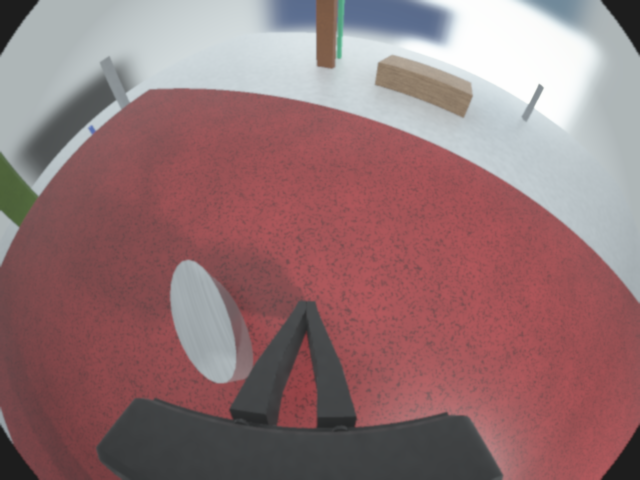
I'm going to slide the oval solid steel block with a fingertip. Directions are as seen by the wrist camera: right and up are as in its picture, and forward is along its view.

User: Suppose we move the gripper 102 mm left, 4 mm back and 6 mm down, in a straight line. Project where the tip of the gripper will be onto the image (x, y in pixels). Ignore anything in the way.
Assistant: (188, 312)

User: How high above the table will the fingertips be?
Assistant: 9 mm

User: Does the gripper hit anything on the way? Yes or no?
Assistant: Yes
